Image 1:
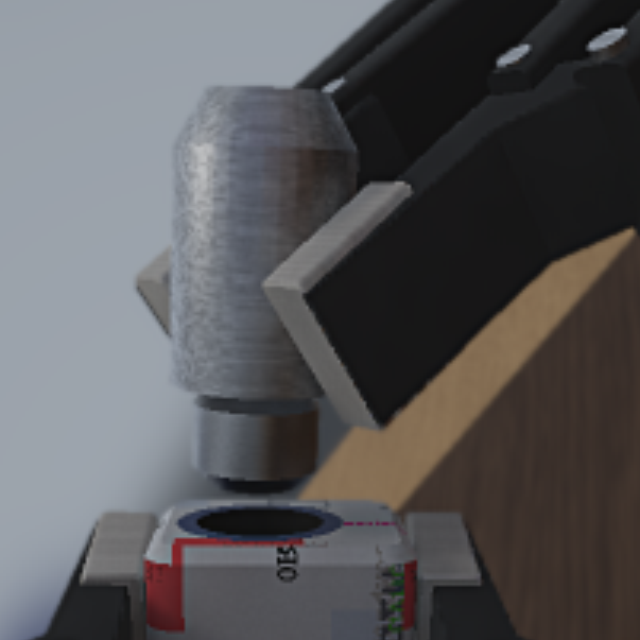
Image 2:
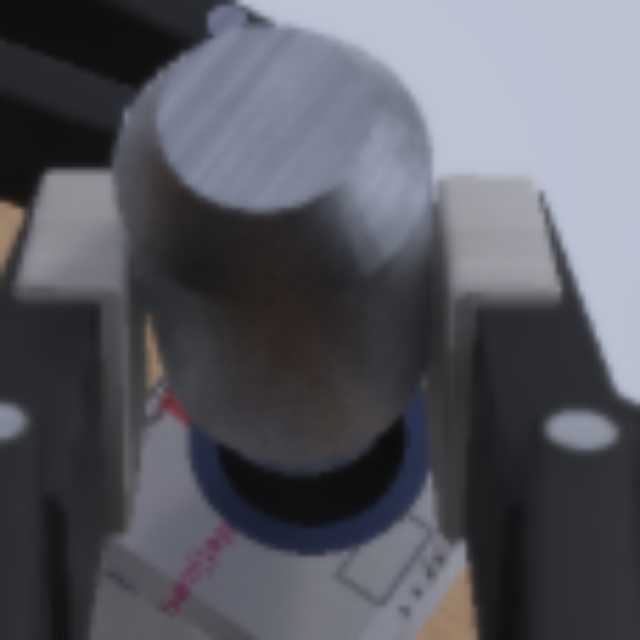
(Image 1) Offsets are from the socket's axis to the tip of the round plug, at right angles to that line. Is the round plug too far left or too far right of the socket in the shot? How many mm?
Left, 0.9 mm
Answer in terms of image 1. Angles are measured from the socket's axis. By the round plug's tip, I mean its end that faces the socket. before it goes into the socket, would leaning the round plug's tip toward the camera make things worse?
no
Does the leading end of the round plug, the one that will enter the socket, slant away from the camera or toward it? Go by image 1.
away
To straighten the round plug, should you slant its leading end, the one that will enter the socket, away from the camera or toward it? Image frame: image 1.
toward
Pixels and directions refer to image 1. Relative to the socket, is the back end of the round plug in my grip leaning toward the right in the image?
Yes
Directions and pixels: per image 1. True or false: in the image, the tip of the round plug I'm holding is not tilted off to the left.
False
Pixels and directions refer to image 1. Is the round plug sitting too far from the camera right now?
No
